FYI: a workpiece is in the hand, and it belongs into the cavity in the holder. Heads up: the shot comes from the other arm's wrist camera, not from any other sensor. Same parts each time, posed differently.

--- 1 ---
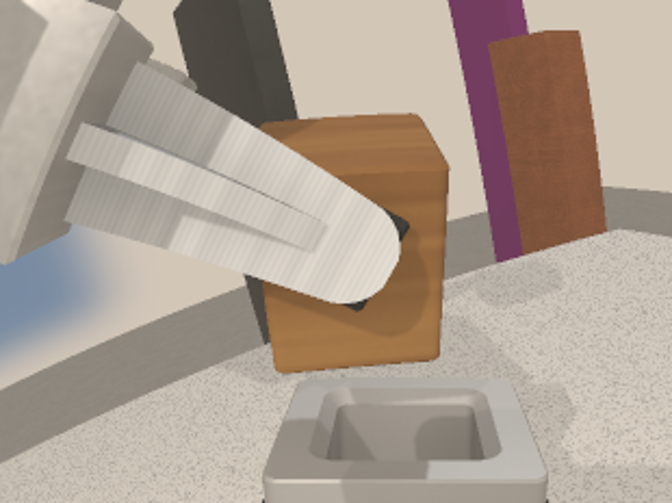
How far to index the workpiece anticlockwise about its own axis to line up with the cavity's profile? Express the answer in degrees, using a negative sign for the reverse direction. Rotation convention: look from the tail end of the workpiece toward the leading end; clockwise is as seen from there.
-8
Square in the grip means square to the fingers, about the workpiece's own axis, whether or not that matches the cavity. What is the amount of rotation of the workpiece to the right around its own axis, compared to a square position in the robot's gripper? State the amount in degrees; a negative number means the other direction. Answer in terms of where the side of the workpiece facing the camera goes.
-4
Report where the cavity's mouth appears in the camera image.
(405, 419)
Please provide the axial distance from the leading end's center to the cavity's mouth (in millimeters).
14.0 mm

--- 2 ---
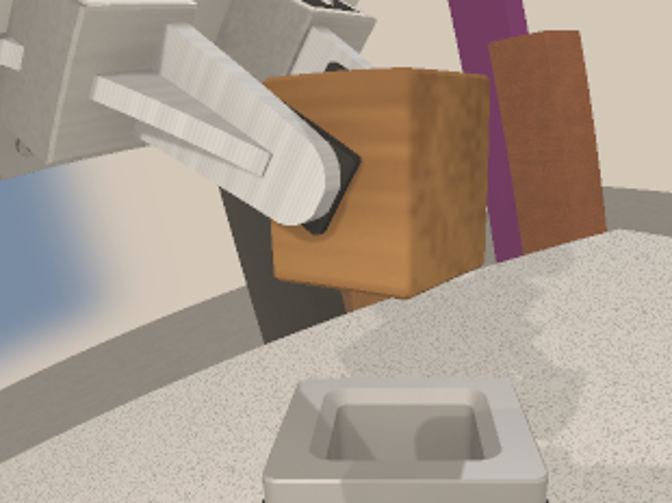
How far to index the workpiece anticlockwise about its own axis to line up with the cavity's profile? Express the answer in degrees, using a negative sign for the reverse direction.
32
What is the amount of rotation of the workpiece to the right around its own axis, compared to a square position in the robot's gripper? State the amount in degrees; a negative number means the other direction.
0
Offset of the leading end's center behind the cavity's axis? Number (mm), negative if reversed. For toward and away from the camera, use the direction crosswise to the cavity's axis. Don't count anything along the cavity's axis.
0.1
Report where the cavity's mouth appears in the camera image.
(405, 419)
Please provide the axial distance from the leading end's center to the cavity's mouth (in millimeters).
21.1 mm

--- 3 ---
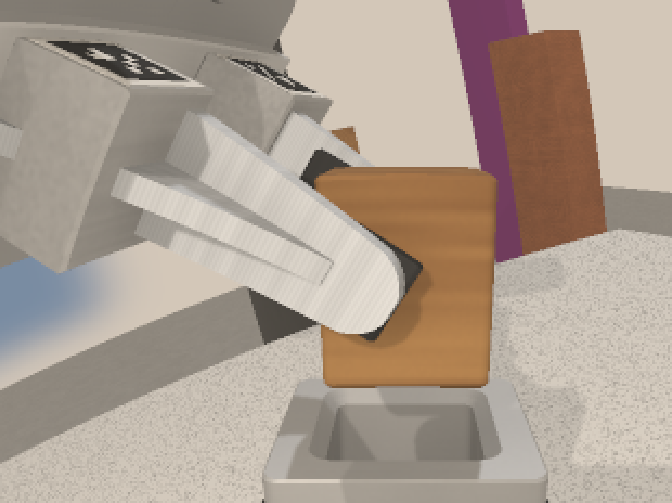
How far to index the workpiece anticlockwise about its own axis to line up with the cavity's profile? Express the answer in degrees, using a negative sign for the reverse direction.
0
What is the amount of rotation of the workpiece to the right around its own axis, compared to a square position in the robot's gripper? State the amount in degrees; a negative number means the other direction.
13
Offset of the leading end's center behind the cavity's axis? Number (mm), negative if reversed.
-0.2
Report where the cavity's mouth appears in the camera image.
(405, 419)
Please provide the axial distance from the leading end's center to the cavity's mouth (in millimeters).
8.7 mm

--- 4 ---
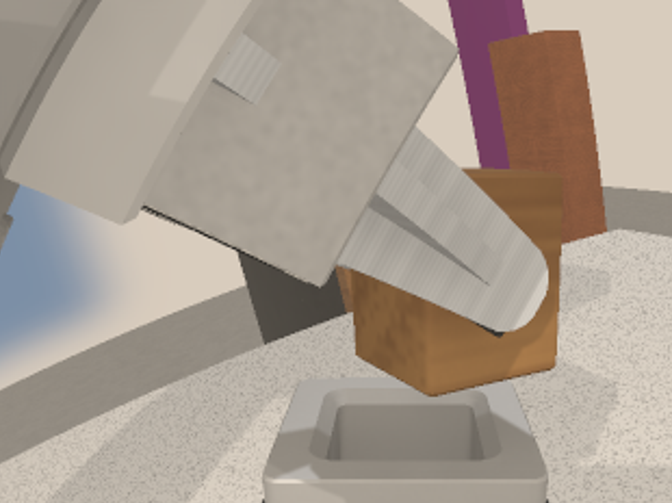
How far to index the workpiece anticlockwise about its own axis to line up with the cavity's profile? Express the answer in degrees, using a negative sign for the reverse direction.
-30
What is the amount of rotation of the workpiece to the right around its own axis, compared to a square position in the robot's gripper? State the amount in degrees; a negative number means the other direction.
0
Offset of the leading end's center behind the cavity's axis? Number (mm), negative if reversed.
-0.1
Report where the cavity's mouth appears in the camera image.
(405, 419)
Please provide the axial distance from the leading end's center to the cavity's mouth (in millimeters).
8.7 mm

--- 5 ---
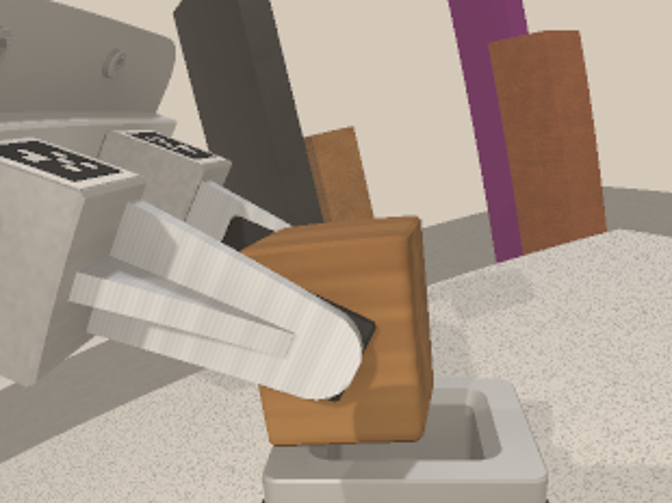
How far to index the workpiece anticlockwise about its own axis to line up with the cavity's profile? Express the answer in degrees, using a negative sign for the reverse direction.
7
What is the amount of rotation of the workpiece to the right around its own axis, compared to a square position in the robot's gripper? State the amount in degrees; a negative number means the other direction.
-7
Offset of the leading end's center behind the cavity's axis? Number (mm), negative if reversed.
-0.1
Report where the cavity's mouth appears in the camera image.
(405, 419)
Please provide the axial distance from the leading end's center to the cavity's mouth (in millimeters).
1.1 mm

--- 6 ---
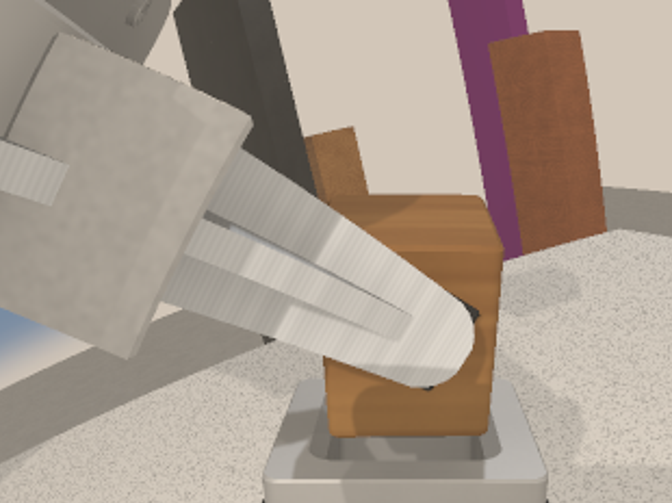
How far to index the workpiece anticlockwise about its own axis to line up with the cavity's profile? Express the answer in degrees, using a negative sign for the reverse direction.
-1
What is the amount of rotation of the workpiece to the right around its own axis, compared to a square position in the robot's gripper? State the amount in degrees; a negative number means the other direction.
-13
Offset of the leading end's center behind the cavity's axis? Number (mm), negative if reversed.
0.0
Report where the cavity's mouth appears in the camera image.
(405, 419)
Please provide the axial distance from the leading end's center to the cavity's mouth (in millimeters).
3.8 mm

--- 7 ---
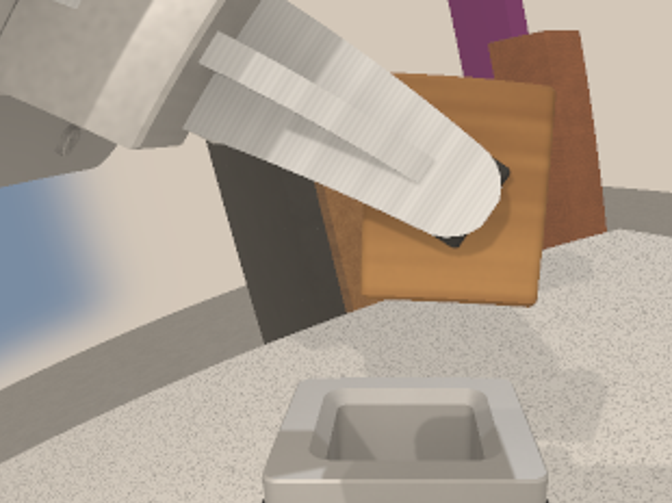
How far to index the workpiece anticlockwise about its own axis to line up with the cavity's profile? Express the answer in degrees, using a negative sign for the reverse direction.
-2
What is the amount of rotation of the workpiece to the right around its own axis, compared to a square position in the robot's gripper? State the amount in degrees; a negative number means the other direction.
-3
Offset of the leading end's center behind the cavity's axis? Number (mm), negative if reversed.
-1.9
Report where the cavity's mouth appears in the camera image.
(405, 419)
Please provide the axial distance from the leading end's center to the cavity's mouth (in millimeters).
19.5 mm

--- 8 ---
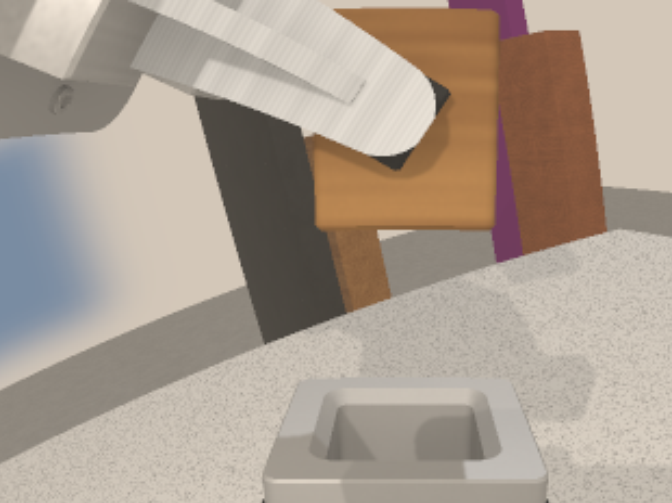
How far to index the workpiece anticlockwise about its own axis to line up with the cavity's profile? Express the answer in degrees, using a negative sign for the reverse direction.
0
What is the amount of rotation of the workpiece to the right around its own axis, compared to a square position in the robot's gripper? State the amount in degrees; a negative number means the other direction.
0
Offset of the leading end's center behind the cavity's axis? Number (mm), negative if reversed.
0.0
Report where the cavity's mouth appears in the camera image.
(405, 419)
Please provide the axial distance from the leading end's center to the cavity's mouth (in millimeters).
27.8 mm
